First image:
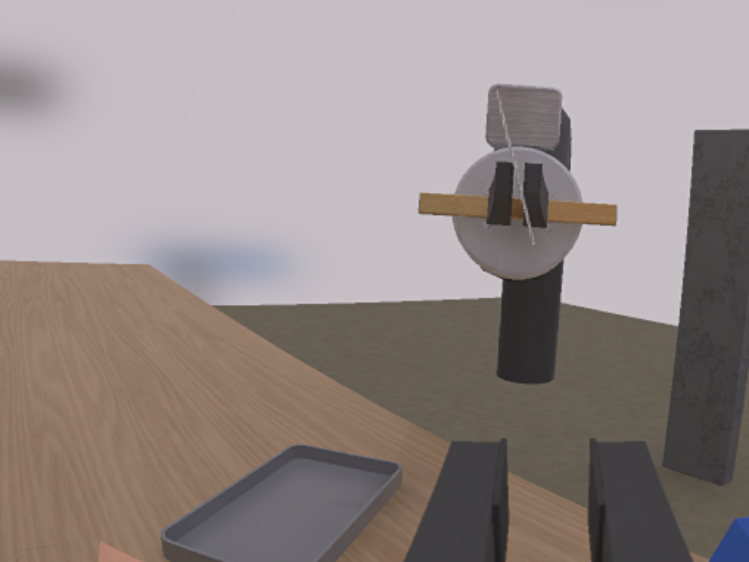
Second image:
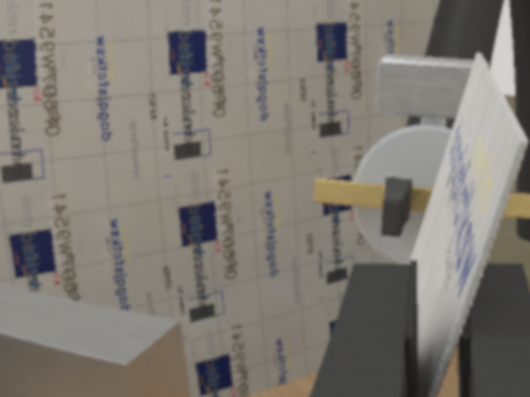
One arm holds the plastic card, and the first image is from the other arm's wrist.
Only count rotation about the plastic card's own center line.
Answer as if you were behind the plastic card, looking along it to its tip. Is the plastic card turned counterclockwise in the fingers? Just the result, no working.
No
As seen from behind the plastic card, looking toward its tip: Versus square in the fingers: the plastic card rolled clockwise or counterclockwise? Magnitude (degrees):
17 degrees clockwise
